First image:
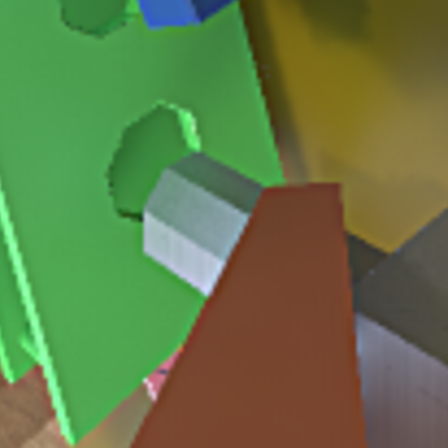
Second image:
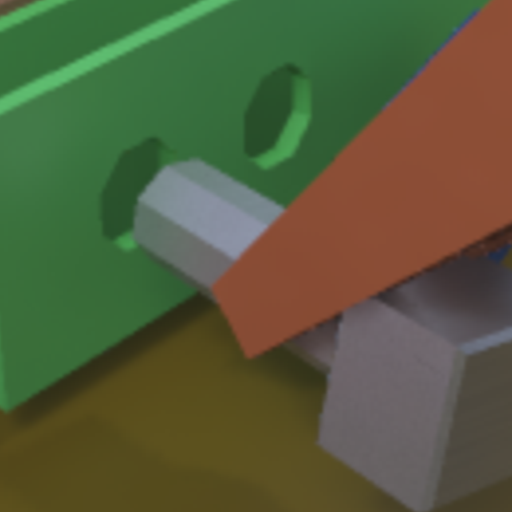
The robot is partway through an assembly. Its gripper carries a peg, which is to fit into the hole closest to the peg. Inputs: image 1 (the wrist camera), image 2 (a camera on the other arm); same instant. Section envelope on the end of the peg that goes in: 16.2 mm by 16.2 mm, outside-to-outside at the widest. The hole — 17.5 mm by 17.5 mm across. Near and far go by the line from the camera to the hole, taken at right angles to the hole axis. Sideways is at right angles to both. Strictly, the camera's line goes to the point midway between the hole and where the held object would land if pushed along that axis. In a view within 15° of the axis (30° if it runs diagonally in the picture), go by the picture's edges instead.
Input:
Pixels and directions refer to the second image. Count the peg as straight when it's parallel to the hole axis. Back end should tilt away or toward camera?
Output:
away

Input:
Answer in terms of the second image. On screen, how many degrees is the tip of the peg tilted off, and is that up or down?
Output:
6°, up

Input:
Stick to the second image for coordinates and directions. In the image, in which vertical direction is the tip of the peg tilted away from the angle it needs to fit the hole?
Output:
Up

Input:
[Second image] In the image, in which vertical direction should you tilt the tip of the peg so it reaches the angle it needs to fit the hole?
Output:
Down

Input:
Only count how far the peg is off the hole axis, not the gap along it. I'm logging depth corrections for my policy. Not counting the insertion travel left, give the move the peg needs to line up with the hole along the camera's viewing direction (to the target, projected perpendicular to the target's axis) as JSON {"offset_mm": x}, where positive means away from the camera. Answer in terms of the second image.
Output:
{"offset_mm": 4}

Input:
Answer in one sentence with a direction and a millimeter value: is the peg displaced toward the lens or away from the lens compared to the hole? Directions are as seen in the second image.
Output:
It is displaced 4 mm toward the lens.

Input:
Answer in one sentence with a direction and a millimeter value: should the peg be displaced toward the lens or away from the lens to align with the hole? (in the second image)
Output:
It should be displaced 4 mm away from the lens.
